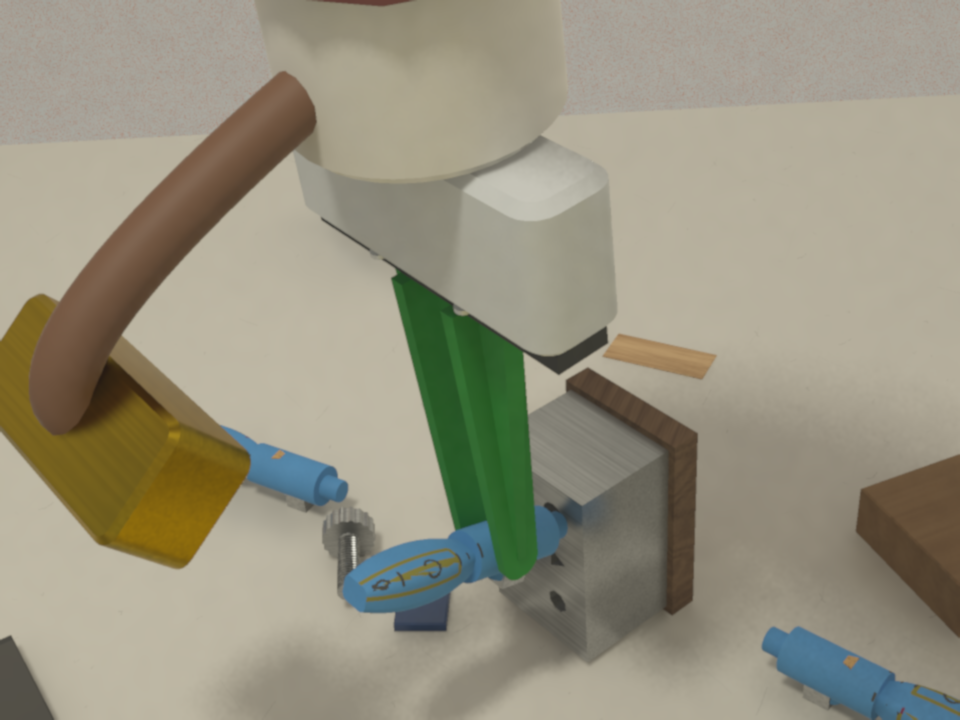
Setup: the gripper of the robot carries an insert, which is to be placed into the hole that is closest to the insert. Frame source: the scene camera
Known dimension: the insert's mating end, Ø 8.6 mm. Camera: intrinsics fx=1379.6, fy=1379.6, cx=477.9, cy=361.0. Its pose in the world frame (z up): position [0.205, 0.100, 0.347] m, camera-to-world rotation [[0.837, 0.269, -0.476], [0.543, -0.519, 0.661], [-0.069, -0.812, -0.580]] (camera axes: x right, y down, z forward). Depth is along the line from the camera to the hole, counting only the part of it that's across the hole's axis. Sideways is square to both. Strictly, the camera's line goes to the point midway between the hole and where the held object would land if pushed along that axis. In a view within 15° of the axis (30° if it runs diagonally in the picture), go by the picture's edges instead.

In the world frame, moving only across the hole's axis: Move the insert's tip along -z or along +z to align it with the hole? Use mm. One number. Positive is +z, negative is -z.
0
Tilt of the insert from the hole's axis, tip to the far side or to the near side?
far side
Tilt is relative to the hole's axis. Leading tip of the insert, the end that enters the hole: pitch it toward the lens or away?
Toward the lens
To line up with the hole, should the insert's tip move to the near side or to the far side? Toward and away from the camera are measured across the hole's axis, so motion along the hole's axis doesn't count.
far side
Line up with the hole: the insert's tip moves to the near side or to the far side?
far side
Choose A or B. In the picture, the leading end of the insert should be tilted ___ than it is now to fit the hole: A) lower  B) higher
B
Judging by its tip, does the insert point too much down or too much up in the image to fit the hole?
down
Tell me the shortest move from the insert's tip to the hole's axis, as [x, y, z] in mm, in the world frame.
[-4.2, 1.3, -0.2]
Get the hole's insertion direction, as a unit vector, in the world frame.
[0.30, 0.95, 0.00]
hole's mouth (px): [553, 515]
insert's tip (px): [558, 524]
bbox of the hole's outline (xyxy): [543, 502, 563, 528]
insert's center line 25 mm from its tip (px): [499, 544]
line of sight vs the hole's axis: 61.3°
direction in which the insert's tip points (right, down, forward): [0.73, -0.16, 0.67]
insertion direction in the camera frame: [0.77, -0.41, 0.49]
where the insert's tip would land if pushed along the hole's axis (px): [562, 521]
